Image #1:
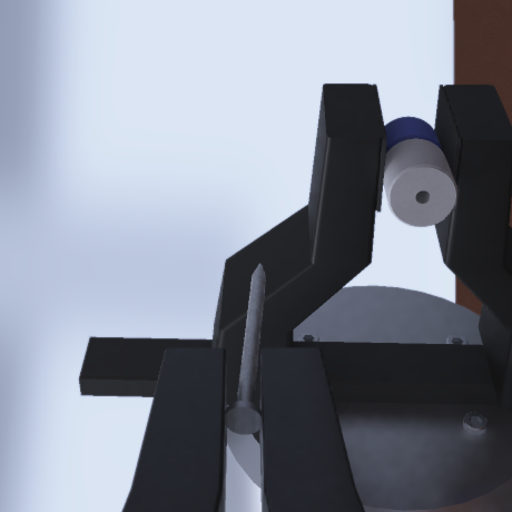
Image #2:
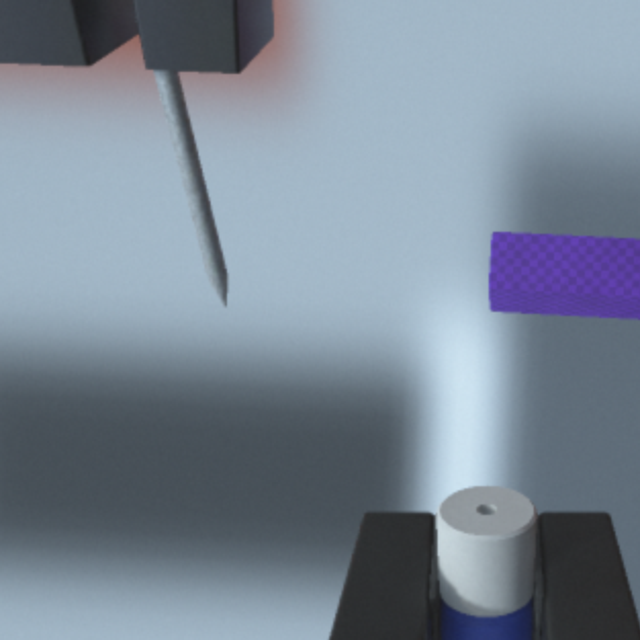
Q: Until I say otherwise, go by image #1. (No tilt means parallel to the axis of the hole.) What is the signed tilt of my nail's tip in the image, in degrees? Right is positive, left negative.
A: 3°

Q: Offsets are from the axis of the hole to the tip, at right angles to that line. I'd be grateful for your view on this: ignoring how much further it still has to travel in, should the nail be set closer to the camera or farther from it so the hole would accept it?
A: farther

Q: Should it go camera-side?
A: No.

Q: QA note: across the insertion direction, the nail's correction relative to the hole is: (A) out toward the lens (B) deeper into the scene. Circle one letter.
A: B

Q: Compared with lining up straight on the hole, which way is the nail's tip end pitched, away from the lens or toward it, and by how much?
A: Toward the lens, 5°

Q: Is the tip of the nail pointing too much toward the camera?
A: Yes

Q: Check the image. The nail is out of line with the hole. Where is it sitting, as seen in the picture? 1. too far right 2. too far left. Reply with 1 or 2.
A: 2

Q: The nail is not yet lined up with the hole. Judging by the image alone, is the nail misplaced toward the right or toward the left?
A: Toward the left

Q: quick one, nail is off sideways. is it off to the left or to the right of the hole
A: to the left
